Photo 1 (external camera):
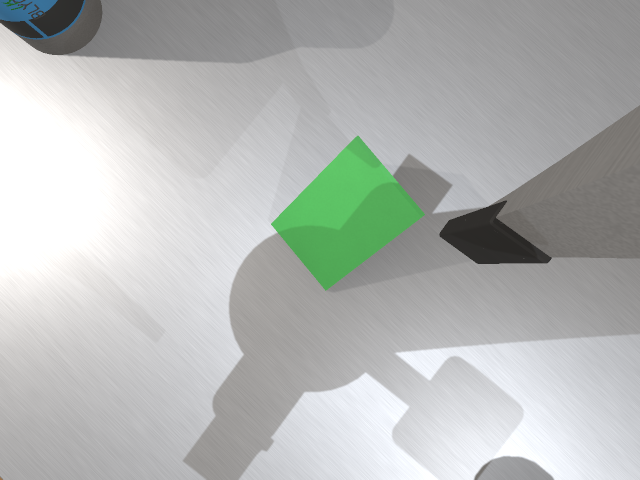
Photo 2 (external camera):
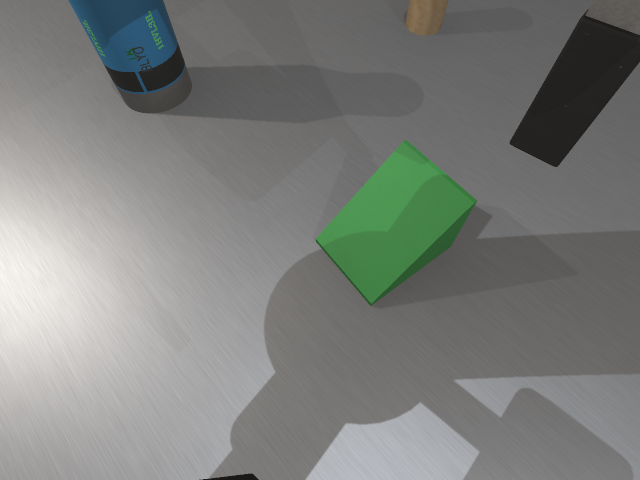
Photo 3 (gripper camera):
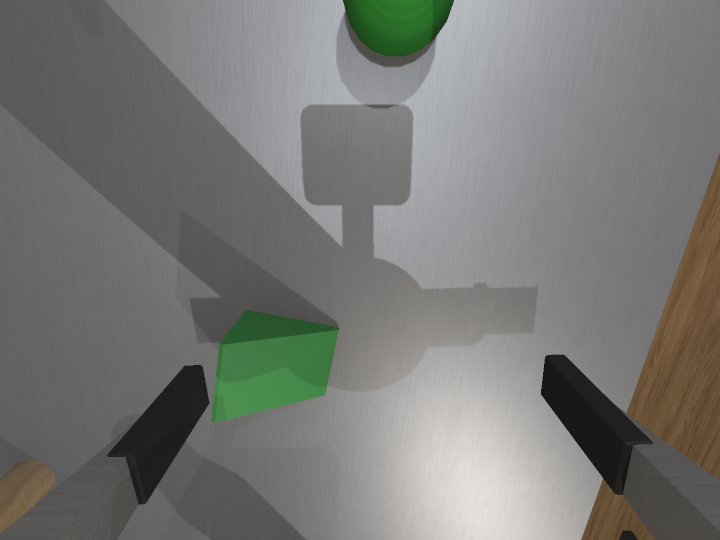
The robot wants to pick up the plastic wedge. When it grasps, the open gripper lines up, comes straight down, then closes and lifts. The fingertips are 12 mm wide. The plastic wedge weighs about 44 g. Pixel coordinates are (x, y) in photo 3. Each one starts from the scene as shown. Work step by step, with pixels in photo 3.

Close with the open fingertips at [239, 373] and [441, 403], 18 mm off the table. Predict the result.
Way in: a finger hits the plastic wedge at [212, 409].
Answer: A finger hits the plastic wedge on the way in.

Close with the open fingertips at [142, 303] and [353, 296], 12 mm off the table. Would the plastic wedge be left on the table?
Way in: clear.
Between the pads: nothing. They close 4 mm to the side of it.
Answer: Yes.
